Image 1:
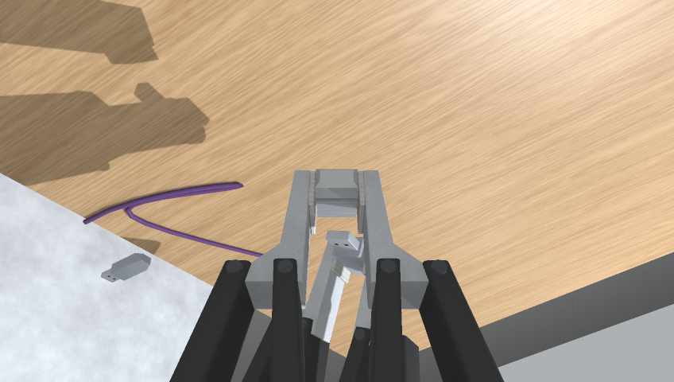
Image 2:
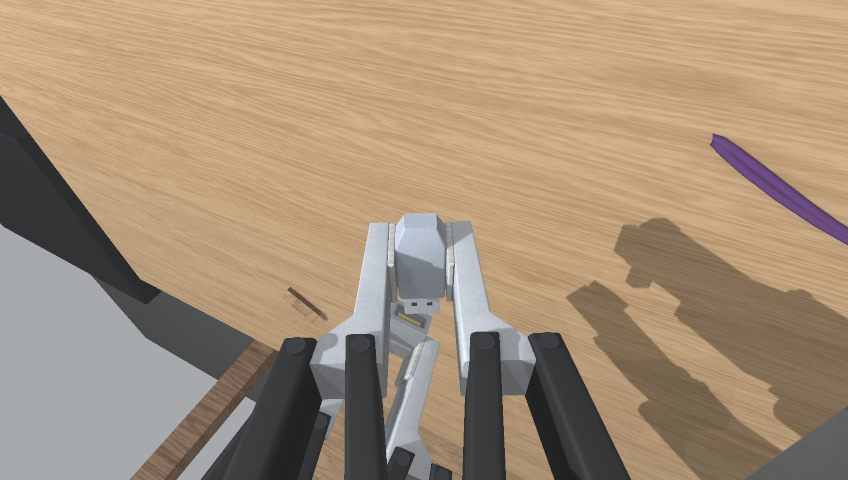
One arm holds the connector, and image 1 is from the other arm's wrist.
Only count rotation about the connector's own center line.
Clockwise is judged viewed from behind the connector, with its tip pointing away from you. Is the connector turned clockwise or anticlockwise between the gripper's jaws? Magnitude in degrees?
0°
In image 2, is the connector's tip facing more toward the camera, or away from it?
Away
